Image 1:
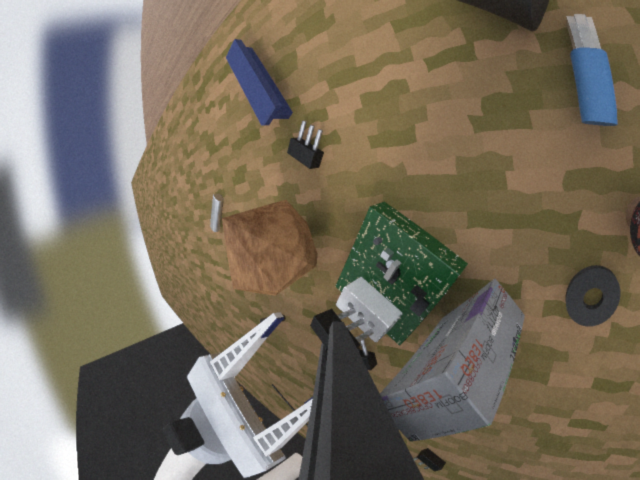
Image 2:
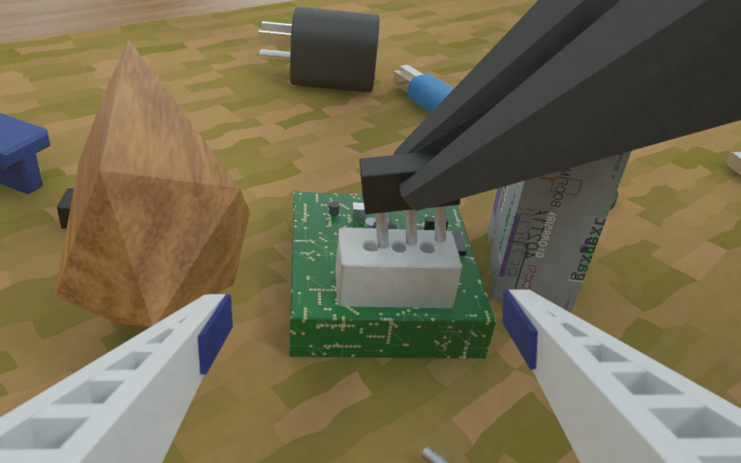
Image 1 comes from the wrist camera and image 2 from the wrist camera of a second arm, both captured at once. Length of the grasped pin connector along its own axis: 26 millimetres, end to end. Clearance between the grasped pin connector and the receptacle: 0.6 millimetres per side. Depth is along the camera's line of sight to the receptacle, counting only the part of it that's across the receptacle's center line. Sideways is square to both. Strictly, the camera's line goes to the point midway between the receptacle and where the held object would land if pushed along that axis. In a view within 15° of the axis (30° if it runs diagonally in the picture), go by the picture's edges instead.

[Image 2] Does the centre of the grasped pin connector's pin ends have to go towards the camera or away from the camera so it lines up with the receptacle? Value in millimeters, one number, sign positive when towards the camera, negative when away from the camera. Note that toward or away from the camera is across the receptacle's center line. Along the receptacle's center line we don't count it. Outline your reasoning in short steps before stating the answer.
Image 2: leading end at (411,242), receptacle at (399,246)
Image 1: leading end at (362,321), receptacle at (360,315)
Let g be the gap along the axis, d the offset away from image 2's camera, and s the offset to the right in image 2
s ≈ 3.2 mm
In image 2 it looks 1.7 mm out along the axis: 0.8 g + 0.6 d - 0.01 s = 1.7
In image 1 it looks 0.8 mm out along the axis: 0.76 g - 0.65 d - 0.01 s = 0.8
Solving: g = 1.7 mm, d = 0.7 mm
Answer: 0.7
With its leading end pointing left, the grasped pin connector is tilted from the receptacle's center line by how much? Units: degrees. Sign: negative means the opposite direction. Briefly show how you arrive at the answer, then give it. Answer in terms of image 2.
Leading end at (411,242)
20 mm back along its center line: (409,181)
If it were straight, that would be at (422,181)
The difference has a component of 12.0 px left
At about 3.84 px/mm, that's 12.0 / 3.84 = 3.1 mm
Its rear end leans asin(3.1 / 20) = 9° that way, so its leading end points right
Answer: -9
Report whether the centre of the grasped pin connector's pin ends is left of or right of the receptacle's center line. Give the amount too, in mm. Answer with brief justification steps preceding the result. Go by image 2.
Leading end at (411,242), receptacle at (399,246)
Gap along the axis ≈ 1.7 mm
Pushed straight in, it lands at (411,247)
Its miss has a component of 11.5 px right
Scale that way ≈ 3.58 px/mm
Offset = 11.5 / 3.58 = 3.2 mm
Answer: right, 3.2 mm
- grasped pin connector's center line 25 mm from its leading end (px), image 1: (326,338)
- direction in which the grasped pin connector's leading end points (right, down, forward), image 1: [0.80, -0.19, 0.57]
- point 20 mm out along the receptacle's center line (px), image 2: (408,186)
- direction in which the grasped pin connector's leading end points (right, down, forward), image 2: [0.06, 0.80, 0.60]
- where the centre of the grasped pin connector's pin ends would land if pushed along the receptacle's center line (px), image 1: (364,319)
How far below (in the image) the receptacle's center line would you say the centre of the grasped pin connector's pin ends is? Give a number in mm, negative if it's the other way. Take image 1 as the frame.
3.2
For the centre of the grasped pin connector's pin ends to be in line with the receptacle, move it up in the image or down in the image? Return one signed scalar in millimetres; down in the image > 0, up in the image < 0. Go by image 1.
-3.2
